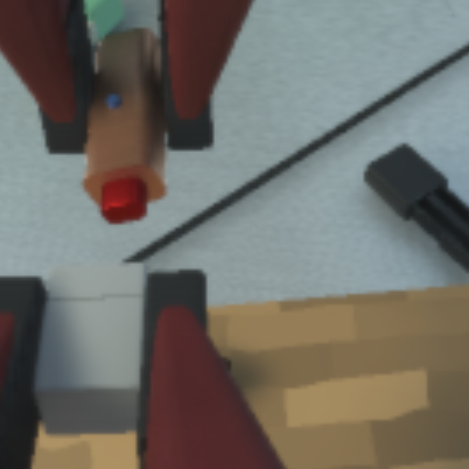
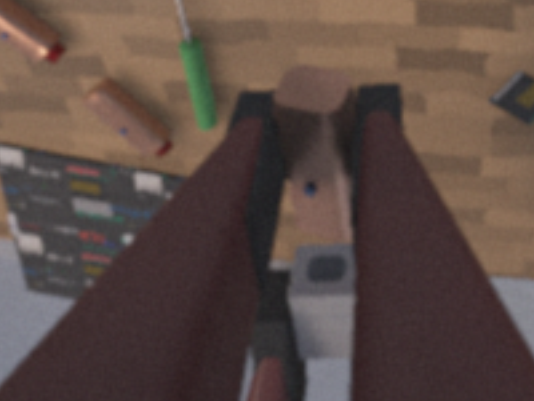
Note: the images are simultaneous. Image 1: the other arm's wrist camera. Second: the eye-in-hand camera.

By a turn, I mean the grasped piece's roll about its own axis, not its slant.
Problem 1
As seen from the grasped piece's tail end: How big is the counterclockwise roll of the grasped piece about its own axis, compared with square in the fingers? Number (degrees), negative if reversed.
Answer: -18
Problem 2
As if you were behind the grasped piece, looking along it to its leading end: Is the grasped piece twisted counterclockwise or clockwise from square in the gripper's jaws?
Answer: Clockwise
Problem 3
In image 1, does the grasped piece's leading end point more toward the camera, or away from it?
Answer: Toward
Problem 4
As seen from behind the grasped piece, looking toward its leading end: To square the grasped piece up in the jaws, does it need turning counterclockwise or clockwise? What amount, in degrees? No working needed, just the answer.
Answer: Counterclockwise, 18 degrees
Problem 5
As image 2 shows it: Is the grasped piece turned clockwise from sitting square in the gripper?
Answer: Yes
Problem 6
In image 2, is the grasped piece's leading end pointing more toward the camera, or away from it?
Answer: Away
